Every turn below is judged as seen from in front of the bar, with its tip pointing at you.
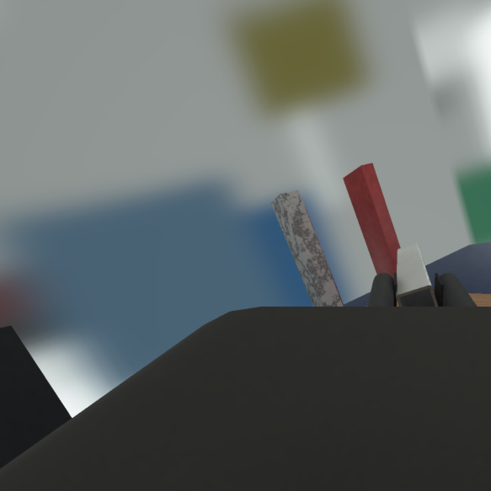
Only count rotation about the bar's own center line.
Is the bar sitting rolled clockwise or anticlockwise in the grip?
Clockwise
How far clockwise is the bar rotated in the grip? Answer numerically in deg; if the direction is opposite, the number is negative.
19
